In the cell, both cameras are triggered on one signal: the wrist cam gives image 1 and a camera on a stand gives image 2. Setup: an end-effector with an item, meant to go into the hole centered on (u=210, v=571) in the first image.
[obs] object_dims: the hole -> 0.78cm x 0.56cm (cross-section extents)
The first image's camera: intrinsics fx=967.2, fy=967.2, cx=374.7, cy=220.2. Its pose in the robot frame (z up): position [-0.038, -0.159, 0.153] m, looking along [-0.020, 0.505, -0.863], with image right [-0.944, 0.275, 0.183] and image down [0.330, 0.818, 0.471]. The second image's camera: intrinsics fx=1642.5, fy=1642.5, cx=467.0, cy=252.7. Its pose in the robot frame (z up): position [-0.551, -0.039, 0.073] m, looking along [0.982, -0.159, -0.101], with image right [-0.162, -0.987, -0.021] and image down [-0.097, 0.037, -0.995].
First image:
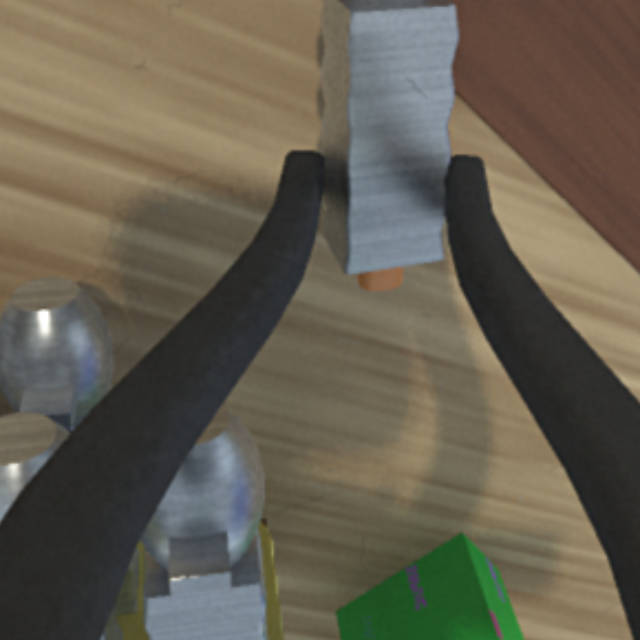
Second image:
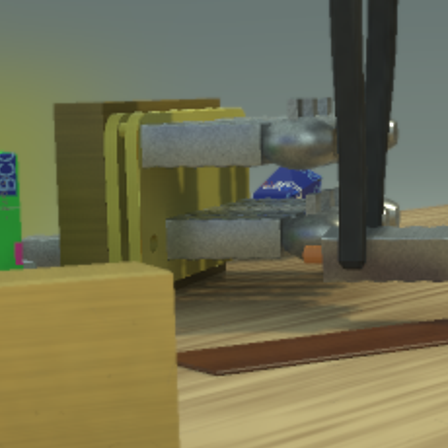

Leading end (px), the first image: [380, 282]
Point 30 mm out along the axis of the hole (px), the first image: [200, 447]
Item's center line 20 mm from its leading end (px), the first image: [383, 171]
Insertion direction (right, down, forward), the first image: [-0.02, 0.88, 0.48]
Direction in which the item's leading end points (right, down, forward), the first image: [-0.02, 0.88, 0.48]
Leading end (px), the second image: [305, 254]
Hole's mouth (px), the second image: [153, 243]
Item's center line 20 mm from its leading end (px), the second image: [368, 254]
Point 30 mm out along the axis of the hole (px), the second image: [240, 242]
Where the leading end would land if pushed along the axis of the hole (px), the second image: [121, 255]
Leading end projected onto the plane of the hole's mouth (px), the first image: [371, 547]

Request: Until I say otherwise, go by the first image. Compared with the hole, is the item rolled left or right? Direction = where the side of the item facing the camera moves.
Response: Right

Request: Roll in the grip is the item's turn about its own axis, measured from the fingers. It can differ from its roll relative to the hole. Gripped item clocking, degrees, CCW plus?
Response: +20°

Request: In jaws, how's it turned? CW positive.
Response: -20°

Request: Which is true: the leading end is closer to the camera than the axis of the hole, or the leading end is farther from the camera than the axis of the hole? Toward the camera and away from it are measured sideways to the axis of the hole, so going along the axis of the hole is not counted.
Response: Farther

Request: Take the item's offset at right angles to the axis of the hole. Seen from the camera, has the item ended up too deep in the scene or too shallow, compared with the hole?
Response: Too deep

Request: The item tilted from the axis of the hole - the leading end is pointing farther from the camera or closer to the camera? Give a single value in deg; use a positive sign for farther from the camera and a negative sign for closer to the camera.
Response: 0
